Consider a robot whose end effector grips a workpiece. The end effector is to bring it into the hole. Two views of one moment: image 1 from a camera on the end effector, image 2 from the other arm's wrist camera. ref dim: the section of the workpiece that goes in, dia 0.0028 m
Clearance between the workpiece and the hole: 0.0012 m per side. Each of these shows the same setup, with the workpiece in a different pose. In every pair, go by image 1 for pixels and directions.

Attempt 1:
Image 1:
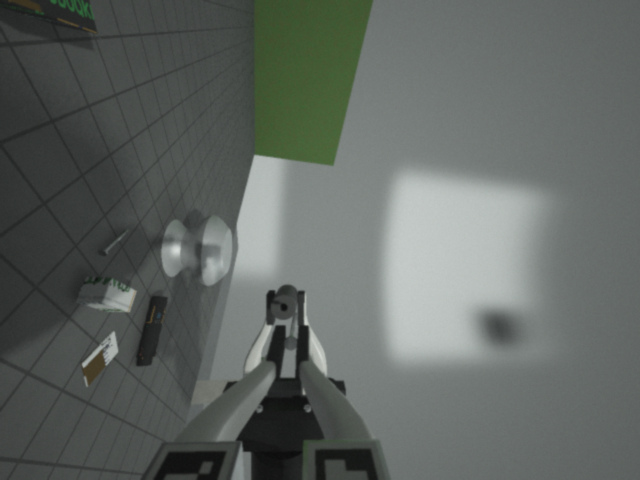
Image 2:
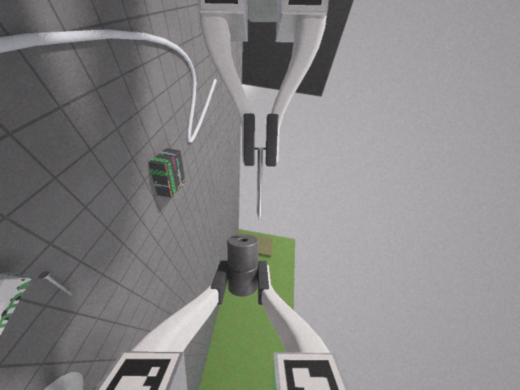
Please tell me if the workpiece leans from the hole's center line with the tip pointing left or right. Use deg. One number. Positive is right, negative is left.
0
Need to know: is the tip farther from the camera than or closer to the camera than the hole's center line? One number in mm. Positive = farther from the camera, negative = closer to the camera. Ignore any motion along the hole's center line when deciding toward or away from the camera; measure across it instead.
-2.8
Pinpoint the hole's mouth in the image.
[283, 307]

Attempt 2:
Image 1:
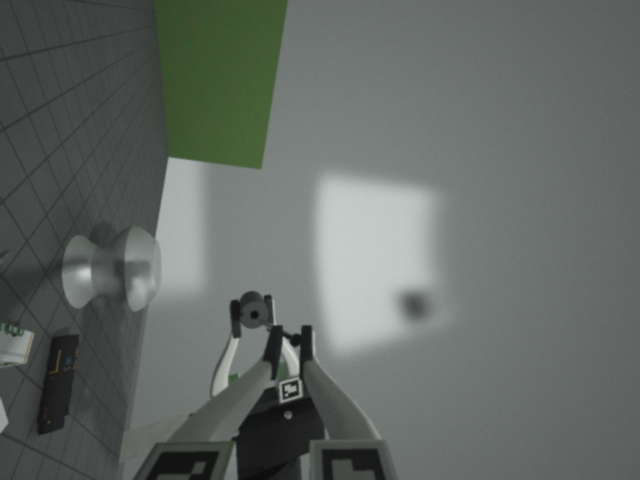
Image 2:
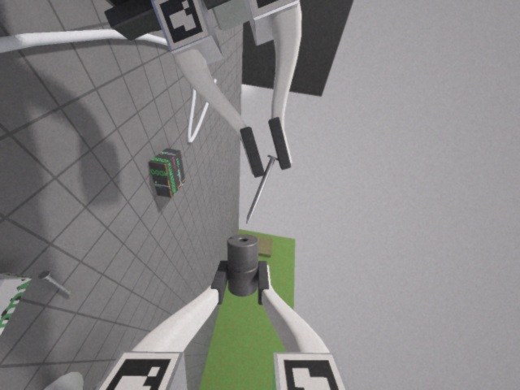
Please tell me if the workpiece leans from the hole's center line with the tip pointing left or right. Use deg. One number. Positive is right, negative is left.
-21
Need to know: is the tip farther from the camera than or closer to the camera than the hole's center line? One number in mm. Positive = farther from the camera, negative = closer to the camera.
0.5
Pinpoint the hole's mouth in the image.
[254, 315]

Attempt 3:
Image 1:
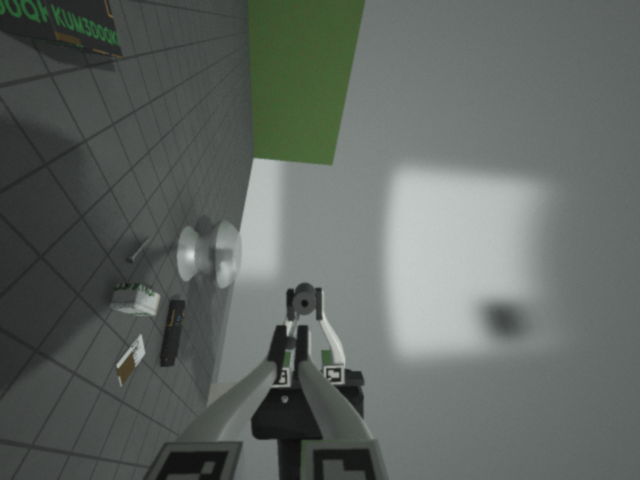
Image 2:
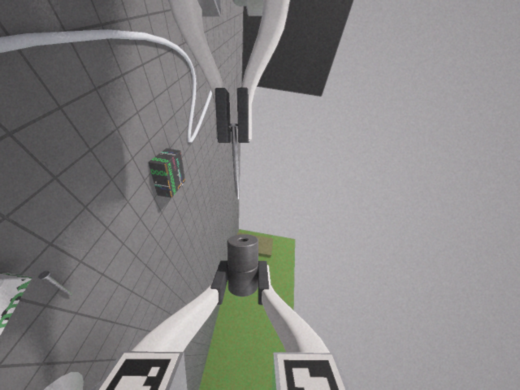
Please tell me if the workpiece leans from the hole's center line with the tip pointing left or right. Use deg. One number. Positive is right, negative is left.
3
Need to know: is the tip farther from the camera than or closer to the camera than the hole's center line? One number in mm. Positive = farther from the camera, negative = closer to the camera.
-1.2
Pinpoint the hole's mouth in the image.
[304, 303]
